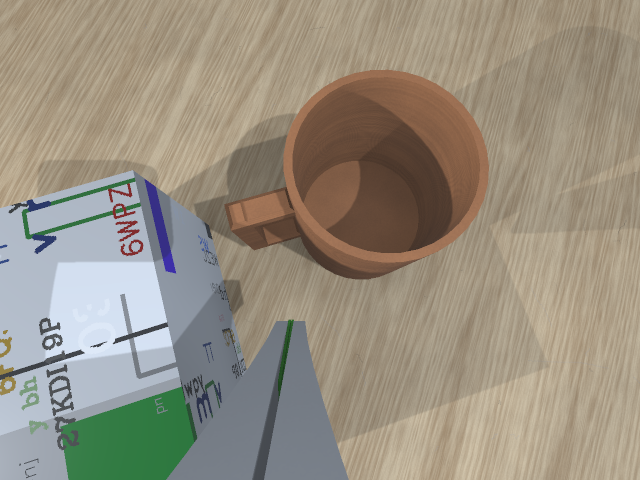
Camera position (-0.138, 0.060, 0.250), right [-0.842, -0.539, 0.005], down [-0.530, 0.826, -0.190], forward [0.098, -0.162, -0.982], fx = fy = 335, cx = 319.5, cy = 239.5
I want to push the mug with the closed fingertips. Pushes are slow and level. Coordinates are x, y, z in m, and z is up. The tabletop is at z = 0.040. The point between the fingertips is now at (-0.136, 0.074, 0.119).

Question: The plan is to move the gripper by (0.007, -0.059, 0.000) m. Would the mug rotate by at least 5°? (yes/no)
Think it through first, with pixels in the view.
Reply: The push goes from (291, 334) to (356, 198).
In the view, it goes mostly up.
The center of mass is at (357, 202). Projected to the push's height, it's at (369, 171).
The push's line passes through the center of mass.
Pushing up, through the center of mass, slides it with almost no turn.
Answer: no
